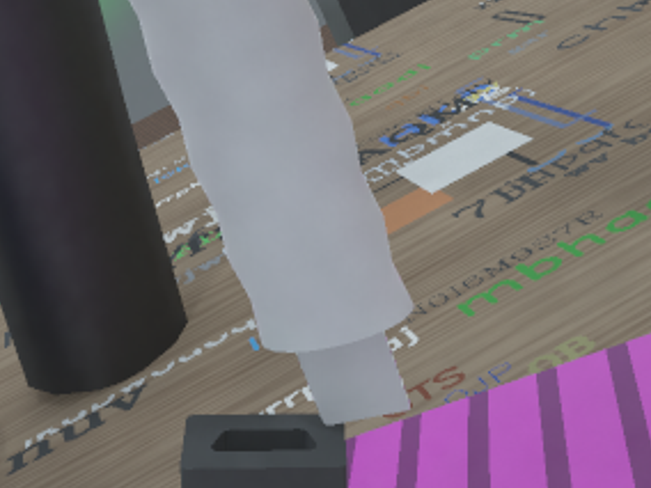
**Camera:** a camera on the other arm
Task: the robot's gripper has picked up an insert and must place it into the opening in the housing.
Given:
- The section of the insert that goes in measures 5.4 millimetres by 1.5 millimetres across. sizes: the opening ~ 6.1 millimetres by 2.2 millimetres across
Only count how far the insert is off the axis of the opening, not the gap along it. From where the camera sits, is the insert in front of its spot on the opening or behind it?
behind
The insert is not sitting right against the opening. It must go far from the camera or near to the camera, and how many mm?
Near to the camera, by 1.5 mm.
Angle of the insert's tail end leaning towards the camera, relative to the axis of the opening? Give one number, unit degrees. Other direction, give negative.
0
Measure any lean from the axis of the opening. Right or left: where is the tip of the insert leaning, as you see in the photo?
right
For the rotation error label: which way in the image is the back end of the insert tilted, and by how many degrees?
Left, 18°
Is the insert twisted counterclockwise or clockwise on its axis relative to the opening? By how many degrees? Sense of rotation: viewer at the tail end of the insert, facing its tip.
10° clockwise
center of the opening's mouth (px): [264, 440]
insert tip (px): [368, 411]
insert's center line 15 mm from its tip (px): [286, 187]
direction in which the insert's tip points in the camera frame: [0.31, 0.86, 0.40]
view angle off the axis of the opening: 56°
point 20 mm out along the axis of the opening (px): [256, 113]
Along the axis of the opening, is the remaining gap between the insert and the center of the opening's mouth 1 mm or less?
yes
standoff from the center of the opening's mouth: 1.0 mm
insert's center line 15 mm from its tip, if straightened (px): [372, 174]
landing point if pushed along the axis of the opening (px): [368, 424]
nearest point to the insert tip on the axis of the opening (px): [264, 426]
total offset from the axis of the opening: 6.3 mm
